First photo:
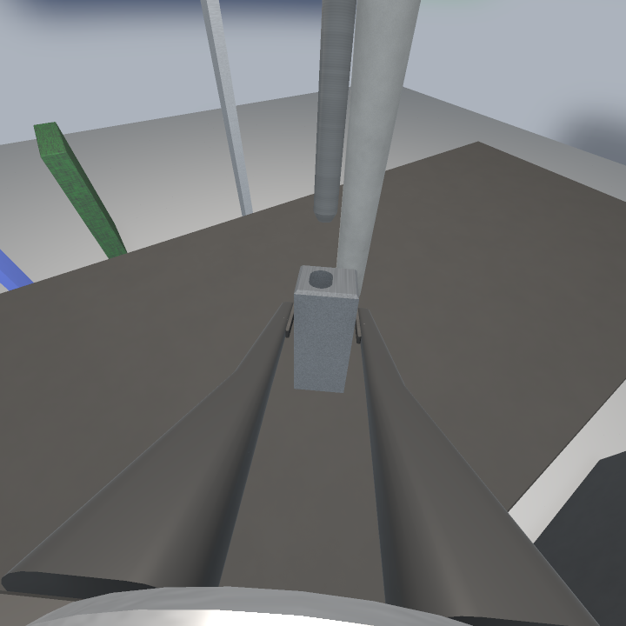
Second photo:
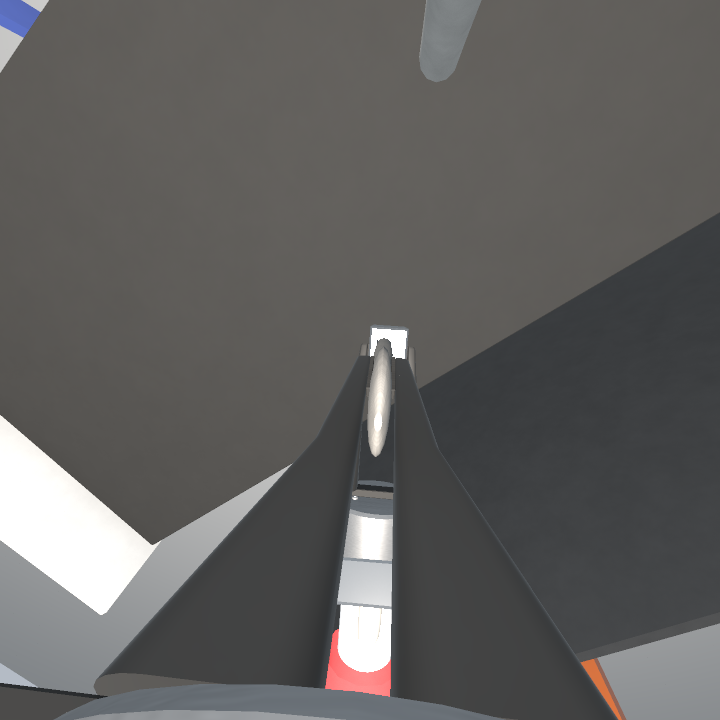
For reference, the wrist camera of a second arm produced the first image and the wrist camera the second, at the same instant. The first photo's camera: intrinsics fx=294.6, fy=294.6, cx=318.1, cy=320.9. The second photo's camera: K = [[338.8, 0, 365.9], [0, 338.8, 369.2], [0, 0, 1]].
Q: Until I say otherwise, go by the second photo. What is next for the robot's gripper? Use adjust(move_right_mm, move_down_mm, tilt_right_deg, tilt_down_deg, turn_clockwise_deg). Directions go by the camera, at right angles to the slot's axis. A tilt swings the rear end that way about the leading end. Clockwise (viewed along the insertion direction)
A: adjust(0.0, 0.0, 0, 0, 0)
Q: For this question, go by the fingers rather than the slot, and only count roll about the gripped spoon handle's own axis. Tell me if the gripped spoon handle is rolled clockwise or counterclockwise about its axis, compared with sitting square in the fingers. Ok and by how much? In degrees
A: 0°
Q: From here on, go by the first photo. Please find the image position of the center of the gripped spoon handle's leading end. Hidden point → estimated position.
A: (325, 218)
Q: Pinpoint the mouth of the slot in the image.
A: (321, 279)
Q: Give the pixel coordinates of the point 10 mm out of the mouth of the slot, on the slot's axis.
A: (322, 260)
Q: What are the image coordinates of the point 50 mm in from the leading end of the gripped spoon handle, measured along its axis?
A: (335, 60)
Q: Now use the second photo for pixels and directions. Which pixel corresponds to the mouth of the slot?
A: (383, 345)
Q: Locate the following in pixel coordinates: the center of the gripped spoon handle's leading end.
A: (383, 349)
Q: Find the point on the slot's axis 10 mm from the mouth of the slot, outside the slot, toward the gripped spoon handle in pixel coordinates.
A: (383, 346)
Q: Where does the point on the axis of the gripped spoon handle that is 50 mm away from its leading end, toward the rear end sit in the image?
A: (383, 357)
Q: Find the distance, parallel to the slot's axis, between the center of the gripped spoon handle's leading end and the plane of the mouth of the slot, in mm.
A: 29.0 mm
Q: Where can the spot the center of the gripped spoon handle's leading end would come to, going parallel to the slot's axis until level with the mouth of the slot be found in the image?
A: (383, 345)
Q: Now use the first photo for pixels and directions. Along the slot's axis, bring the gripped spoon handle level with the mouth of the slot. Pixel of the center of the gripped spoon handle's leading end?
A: (321, 279)
